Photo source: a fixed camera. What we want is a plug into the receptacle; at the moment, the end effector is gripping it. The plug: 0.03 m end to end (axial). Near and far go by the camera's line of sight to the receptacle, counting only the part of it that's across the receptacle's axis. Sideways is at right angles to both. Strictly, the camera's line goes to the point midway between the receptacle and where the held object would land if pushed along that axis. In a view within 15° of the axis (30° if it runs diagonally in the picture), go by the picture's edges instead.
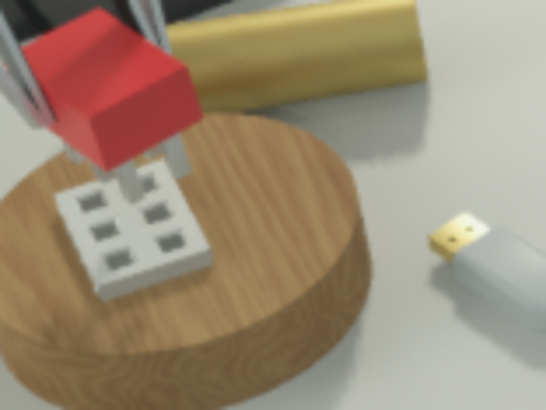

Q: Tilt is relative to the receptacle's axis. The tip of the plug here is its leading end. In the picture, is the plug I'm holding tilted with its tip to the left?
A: No
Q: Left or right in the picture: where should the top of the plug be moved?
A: Right
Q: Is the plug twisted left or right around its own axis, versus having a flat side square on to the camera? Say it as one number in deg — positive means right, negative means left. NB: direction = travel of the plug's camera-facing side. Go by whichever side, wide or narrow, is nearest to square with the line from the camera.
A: 21
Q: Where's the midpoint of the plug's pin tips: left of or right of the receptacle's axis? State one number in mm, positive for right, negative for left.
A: 3.1
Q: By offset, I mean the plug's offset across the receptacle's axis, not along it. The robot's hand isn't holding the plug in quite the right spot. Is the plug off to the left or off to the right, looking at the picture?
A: It's off to the right.
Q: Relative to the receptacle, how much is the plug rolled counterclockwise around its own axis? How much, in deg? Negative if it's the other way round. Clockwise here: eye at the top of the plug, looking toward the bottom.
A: 17
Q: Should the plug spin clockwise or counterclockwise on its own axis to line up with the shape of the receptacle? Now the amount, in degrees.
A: 17 degrees clockwise
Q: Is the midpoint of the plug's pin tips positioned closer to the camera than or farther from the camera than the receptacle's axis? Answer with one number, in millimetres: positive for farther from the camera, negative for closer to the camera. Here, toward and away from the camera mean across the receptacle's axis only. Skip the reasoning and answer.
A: -2.8
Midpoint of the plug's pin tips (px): [129, 165]
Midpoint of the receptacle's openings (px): [131, 221]
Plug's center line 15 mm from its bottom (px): [111, 113]
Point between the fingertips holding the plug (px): [104, 96]
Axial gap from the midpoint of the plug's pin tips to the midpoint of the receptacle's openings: 17.9 mm
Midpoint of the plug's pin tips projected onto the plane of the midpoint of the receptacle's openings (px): [146, 224]
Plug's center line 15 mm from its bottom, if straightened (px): [115, 113]
